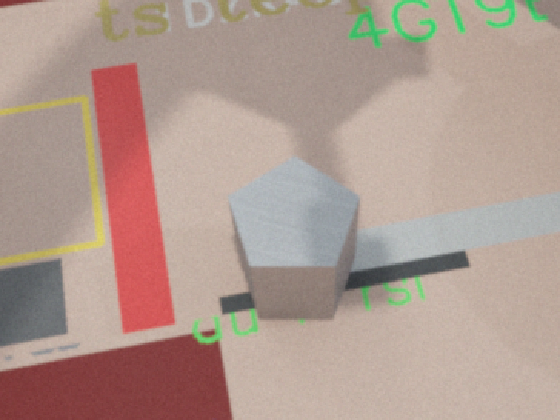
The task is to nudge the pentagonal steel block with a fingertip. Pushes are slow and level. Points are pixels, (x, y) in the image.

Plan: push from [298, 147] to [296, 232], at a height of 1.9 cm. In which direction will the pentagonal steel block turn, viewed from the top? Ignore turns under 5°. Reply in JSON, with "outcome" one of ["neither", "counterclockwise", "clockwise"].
{"outcome": "neither"}
